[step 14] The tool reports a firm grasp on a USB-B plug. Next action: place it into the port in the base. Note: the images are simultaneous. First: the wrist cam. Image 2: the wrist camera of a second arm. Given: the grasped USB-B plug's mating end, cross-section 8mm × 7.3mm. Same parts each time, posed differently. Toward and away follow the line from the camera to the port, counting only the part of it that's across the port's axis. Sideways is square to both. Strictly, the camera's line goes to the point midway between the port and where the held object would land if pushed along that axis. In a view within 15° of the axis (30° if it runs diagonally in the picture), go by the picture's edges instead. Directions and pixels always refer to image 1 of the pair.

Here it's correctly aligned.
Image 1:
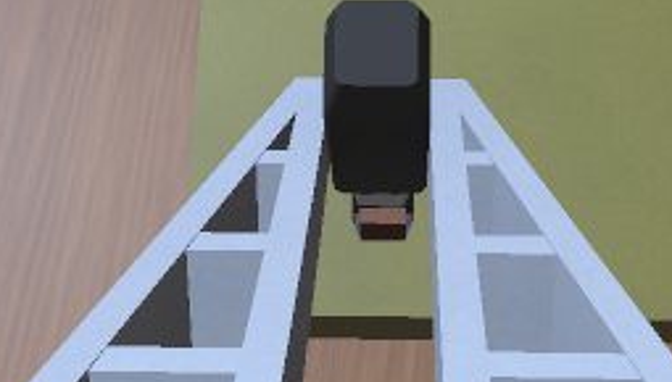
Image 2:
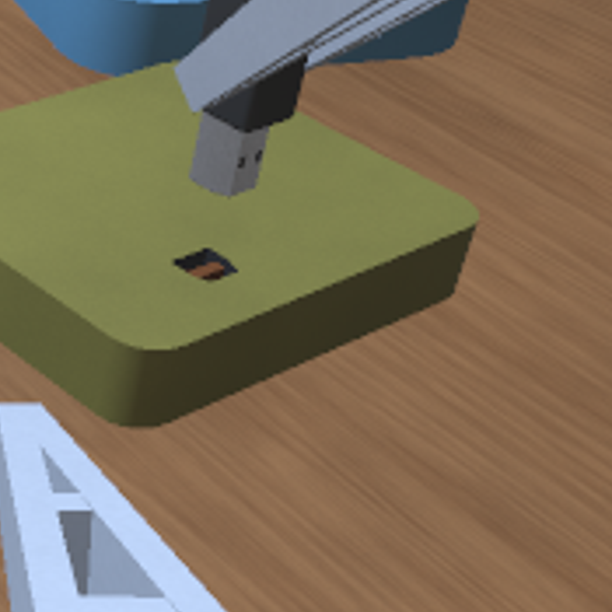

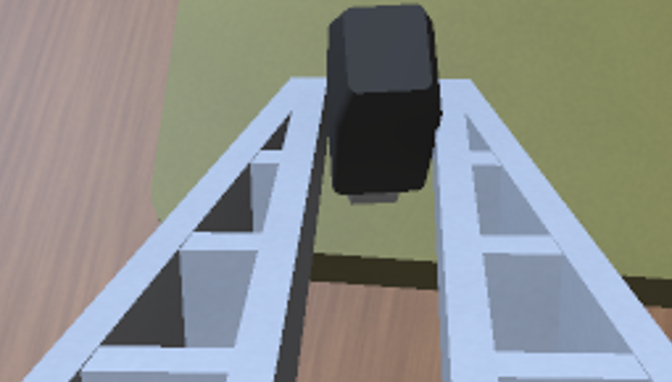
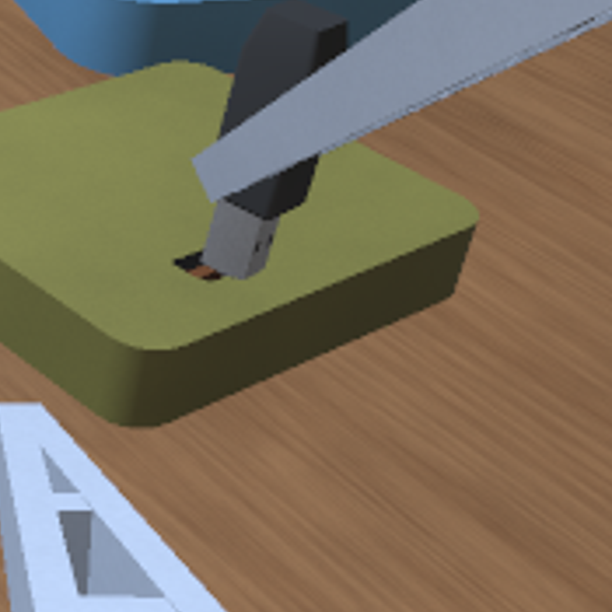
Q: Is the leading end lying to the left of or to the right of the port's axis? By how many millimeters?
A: 0.7 mm right
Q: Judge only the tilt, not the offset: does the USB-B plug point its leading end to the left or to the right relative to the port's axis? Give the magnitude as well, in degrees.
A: 3° left
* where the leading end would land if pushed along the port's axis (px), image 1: (372, 180)
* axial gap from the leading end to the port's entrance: 1.7 mm

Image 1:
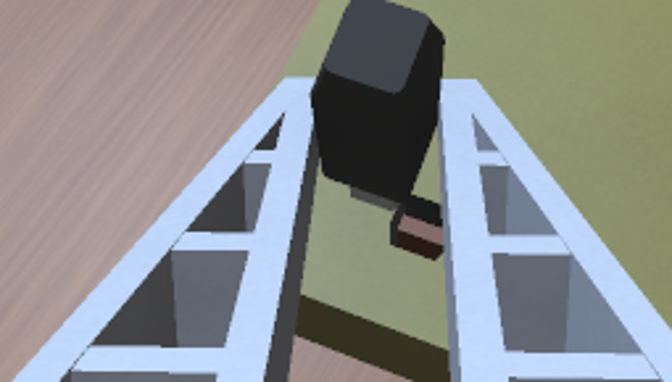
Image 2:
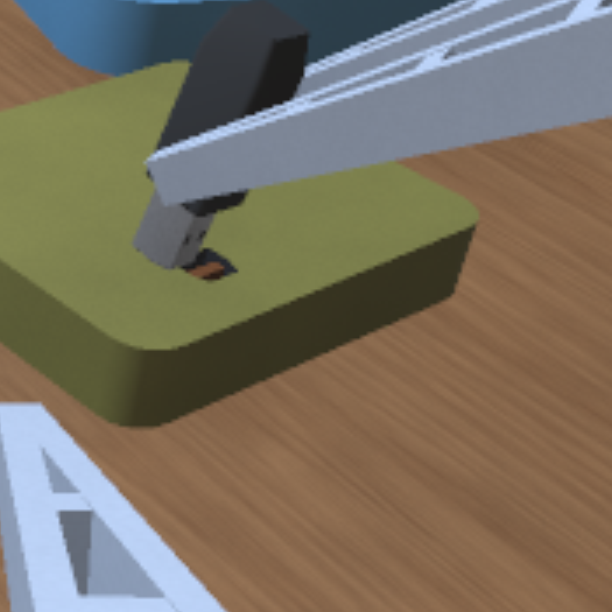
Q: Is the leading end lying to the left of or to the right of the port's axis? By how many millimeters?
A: 5.1 mm left
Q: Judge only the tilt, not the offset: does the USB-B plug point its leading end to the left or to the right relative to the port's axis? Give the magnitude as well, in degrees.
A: 1° left
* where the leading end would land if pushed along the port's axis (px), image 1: (382, 190)
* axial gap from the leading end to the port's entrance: 2.8 mm

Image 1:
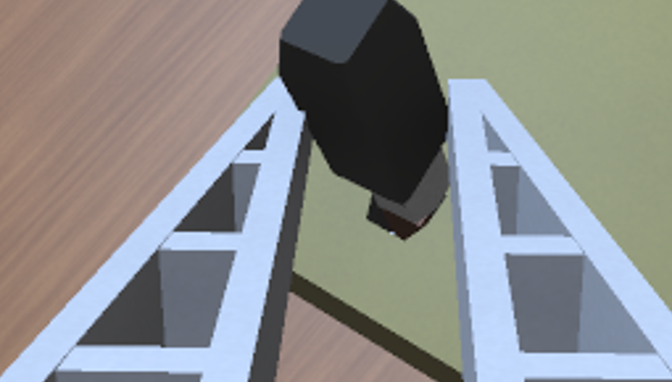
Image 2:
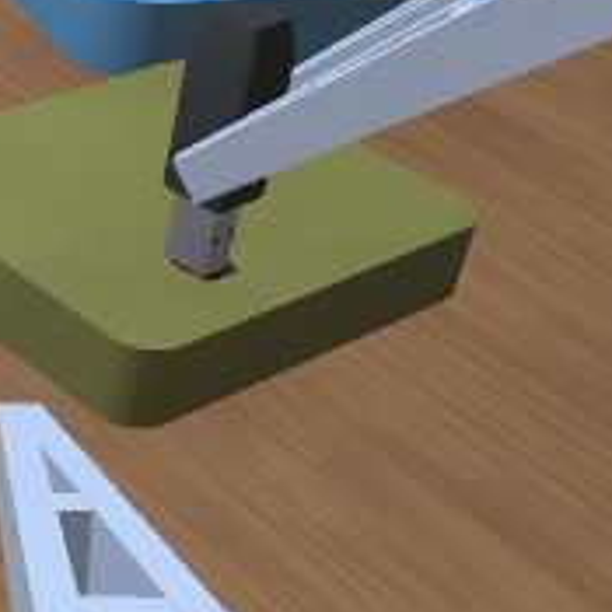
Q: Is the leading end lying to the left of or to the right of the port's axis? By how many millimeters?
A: 1.8 mm right
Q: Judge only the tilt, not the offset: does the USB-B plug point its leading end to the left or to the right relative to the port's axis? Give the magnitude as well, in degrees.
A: 0°
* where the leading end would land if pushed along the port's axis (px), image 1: (412, 192)
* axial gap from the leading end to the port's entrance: 0.1 mm

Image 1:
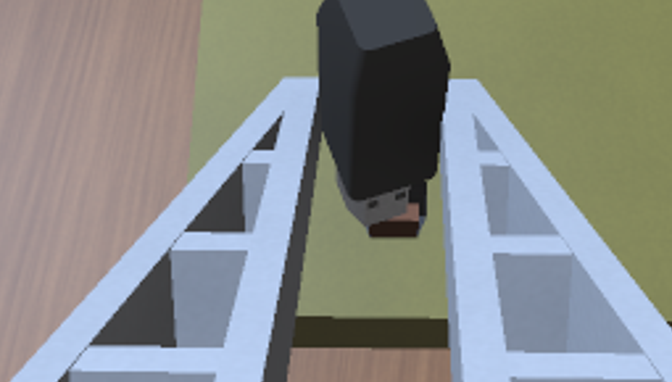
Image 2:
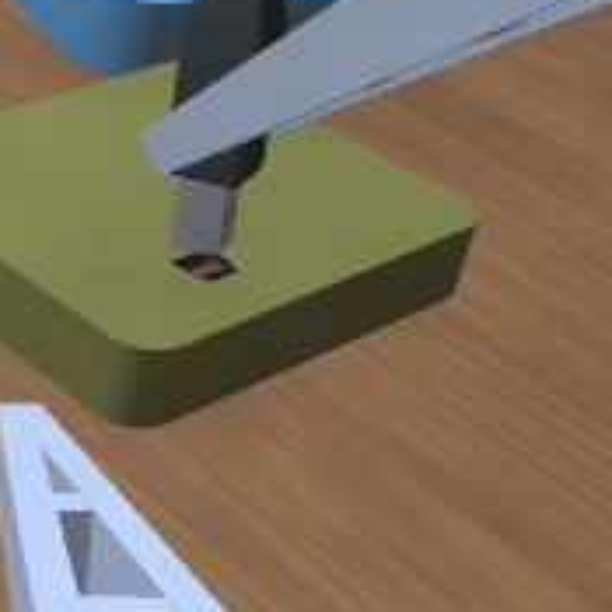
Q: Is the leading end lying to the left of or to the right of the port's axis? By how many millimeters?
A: 2.3 mm left
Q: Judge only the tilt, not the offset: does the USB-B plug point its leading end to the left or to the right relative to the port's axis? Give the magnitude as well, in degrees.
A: 2° left
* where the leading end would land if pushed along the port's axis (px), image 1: (375, 209)
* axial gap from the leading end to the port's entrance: 4.7 mm
